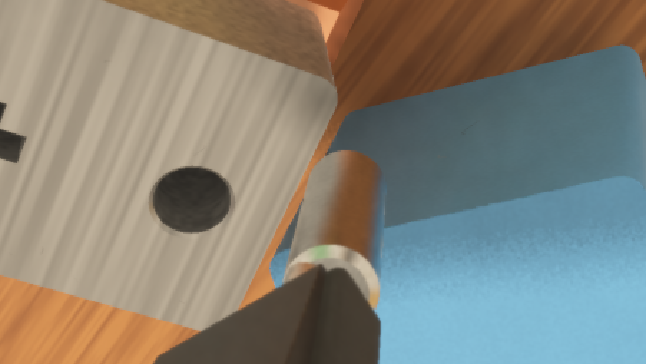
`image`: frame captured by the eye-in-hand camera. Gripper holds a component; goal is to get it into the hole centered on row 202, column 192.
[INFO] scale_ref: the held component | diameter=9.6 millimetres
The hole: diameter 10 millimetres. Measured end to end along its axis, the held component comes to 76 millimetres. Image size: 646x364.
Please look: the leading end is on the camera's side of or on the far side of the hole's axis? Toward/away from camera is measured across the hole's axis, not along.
Camera's side
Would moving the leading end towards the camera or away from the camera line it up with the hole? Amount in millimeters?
6 mm away
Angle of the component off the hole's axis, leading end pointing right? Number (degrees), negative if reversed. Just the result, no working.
8.1
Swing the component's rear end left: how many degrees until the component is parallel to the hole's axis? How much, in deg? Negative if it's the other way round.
-8.1
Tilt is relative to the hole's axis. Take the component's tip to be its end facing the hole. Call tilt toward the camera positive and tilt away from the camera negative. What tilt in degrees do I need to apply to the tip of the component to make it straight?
+14.2°
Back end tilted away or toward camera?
toward
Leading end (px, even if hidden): (347, 186)
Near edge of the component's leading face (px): (345, 155)
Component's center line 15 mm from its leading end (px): (340, 228)
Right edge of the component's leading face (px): (378, 183)
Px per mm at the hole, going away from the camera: 6.6
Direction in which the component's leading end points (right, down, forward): [0.04, -0.29, 0.96]
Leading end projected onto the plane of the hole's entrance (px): (338, 145)
